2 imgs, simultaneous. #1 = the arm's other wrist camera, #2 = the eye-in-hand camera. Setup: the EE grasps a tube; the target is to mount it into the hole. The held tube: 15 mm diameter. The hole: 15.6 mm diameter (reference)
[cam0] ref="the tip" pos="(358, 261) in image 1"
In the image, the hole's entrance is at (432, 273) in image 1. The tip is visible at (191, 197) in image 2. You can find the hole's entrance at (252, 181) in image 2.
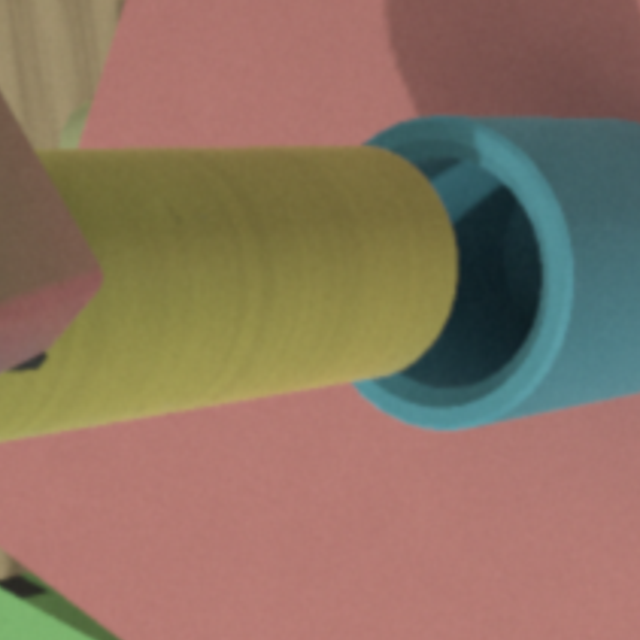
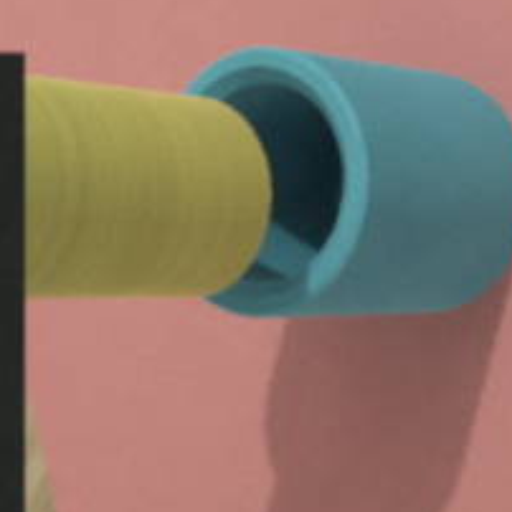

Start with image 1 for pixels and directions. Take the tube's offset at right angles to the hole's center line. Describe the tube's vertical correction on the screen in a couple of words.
Move it down
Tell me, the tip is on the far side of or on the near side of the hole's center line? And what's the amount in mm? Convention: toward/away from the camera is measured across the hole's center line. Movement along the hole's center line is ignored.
1 mm to the far side
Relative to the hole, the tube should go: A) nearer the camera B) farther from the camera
A
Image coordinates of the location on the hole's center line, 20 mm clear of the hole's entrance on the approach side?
(246, 291)
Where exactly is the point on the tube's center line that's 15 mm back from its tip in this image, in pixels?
(210, 275)
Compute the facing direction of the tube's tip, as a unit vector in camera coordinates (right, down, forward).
[0.56, -0.04, 0.83]
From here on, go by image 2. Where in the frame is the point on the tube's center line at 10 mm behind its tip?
(99, 191)
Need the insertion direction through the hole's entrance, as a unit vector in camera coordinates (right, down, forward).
[0.66, 0.08, 0.75]
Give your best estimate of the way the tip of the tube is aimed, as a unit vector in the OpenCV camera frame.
[0.66, 0.09, 0.75]
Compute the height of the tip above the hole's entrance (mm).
7
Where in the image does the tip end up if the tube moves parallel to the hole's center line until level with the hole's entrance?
(251, 200)
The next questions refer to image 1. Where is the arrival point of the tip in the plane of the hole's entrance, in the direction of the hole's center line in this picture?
(421, 256)
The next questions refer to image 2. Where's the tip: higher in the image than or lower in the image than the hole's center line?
Lower
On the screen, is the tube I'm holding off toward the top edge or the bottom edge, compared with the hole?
bottom
